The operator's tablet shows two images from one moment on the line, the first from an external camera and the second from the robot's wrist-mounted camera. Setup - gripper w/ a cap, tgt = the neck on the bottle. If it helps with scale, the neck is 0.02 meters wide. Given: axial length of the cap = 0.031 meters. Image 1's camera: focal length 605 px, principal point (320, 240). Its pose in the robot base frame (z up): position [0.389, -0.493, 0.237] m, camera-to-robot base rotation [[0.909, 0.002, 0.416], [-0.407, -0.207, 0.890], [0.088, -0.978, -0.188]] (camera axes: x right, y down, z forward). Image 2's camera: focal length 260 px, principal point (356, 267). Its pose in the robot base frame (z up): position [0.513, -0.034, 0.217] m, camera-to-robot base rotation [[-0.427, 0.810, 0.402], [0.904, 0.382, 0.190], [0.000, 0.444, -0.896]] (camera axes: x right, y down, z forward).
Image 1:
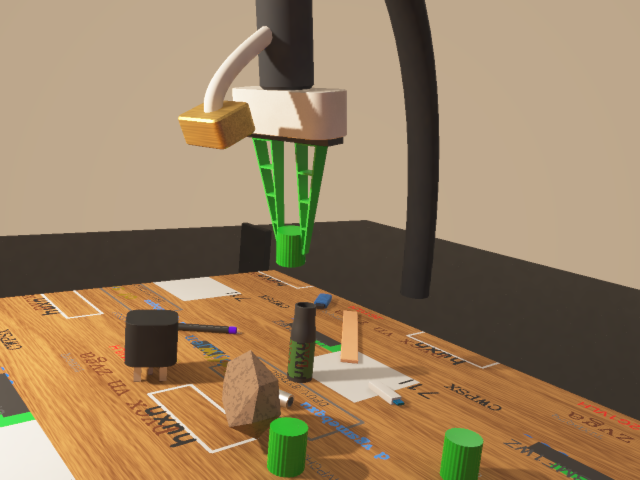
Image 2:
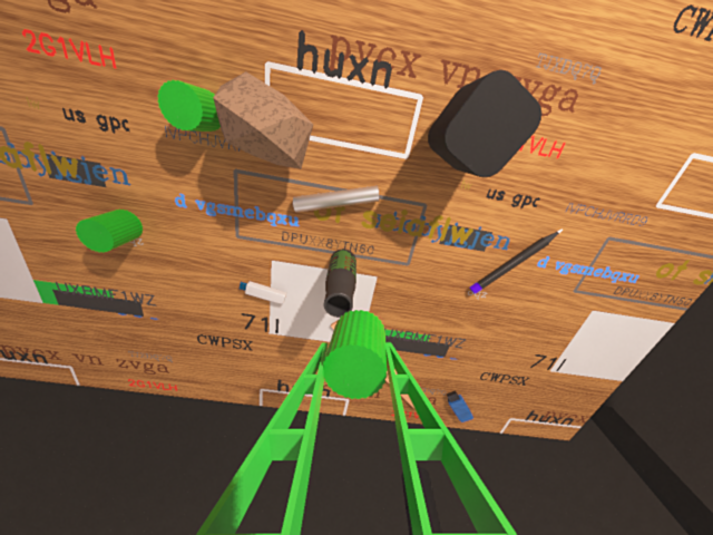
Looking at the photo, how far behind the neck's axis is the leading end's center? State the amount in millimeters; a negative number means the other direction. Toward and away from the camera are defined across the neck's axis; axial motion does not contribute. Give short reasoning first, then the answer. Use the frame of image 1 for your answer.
Image 1: leading end at (290, 261), neck at (305, 304)
Image 2: leading end at (359, 332), neck at (338, 305)
Let g be the gap along the axis, d the offset away from image 1's camera, and s the offset to the right in image 1
s ≈ -17.2 mm
In image 1 it looks 37.9 mm out along the axis: 0.96 g + 0.29 d = 37.9
In image 2 it looks 12.4 mm across the axis (right is positive): 0.75 d - 0.67 s = 12.4
Solving: g = 39.1 mm, d = 1.2 mm
Answer: +1.2

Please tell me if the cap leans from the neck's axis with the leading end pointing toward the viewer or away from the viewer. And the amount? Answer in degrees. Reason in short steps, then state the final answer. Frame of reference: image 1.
If it were straight, the cap would be seen about 77° from end-on
It's seen about 67° from end-on
Its rear end leans 77 - 67 = 10° toward the viewer, so its leading end points away from the viewer
Answer: away, 10 degrees
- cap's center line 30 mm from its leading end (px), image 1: (291, 231)
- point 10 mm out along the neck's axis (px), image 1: (306, 294)
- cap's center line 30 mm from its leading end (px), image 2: (354, 371)
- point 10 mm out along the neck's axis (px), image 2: (337, 314)
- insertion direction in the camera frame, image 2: [0.00, -0.44, 0.90]
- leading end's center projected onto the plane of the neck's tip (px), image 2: (358, 292)
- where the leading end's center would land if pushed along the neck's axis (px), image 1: (287, 303)

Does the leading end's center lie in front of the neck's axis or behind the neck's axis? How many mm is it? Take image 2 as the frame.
in front, 11.2 mm

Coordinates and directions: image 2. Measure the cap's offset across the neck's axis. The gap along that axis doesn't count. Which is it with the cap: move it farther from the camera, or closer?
Move it farther from the camera, 11.2 mm.

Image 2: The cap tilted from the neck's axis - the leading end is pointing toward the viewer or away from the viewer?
away

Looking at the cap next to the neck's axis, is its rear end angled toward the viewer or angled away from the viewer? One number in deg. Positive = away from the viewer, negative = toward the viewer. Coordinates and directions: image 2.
-9
